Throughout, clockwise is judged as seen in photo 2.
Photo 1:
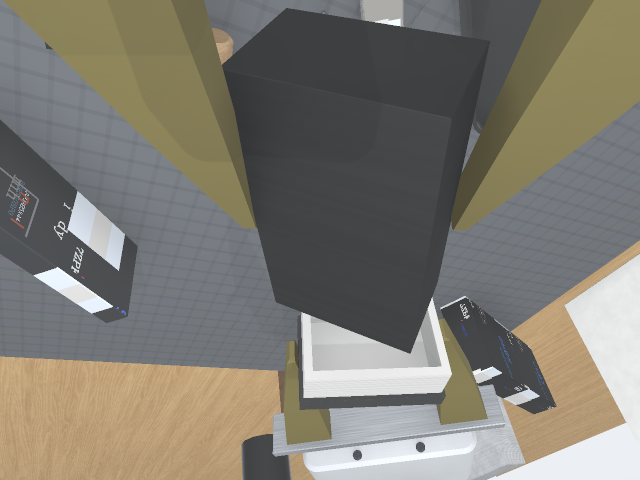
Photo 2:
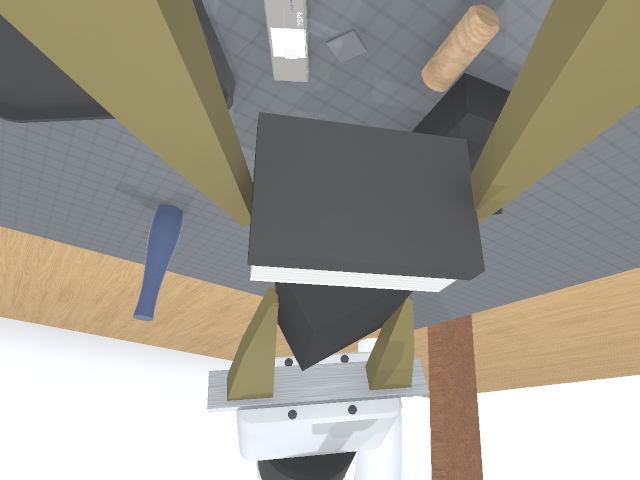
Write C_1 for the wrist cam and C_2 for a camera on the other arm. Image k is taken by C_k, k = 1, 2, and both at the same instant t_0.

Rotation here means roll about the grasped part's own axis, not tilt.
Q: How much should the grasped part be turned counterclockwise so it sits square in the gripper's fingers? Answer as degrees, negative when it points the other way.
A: -24
